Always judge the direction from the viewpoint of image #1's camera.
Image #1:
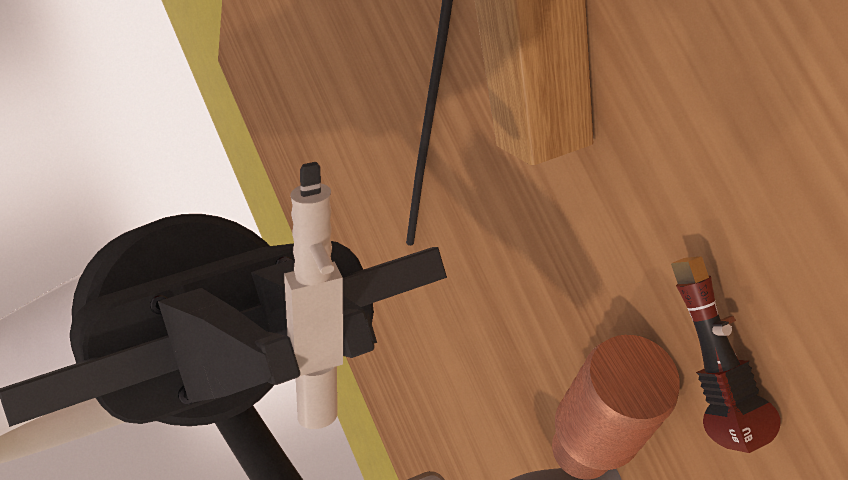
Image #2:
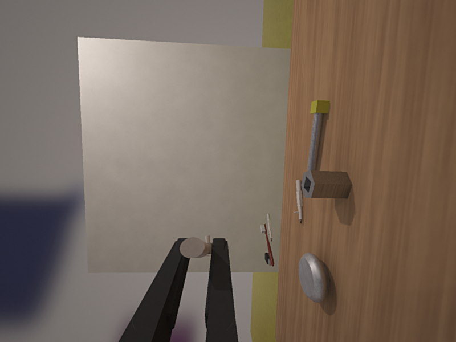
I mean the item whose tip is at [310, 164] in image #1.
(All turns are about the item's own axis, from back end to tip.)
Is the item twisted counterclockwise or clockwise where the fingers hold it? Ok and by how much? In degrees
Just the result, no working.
5° clockwise
